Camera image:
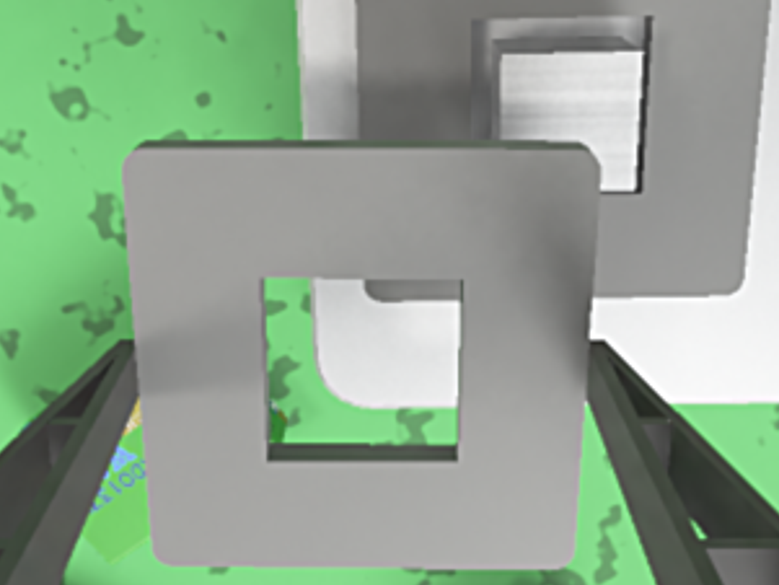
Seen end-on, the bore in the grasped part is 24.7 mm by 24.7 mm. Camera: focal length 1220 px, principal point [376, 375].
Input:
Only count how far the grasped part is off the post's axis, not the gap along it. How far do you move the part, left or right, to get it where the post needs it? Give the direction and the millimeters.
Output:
32 mm right
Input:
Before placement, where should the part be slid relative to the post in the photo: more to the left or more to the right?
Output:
It should be slid more to the right.
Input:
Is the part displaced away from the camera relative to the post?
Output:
Yes
